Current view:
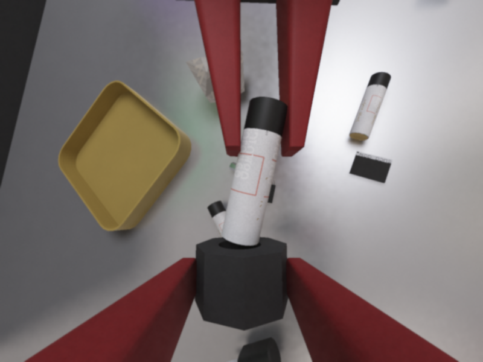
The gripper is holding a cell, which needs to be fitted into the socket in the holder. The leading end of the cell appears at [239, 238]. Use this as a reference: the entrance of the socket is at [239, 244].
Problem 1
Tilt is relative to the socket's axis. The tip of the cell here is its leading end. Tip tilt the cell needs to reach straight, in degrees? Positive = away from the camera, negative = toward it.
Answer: -8°
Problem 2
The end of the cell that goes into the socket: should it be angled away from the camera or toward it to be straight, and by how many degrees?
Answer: Toward the camera, 8°
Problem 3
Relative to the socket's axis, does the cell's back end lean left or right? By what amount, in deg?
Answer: right, 12°
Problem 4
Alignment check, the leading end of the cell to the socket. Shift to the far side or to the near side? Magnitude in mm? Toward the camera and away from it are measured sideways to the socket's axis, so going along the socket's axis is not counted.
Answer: near side, 3 mm
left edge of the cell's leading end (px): [221, 234]
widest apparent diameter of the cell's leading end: 38 px
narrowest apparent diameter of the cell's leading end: 13 px
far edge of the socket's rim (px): [239, 239]
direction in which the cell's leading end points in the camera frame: [-0.21, 0.98, 0.04]
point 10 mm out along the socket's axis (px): [239, 222]
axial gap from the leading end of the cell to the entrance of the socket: 2 mm
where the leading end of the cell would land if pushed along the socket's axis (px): [239, 242]
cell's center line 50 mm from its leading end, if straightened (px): [239, 137]
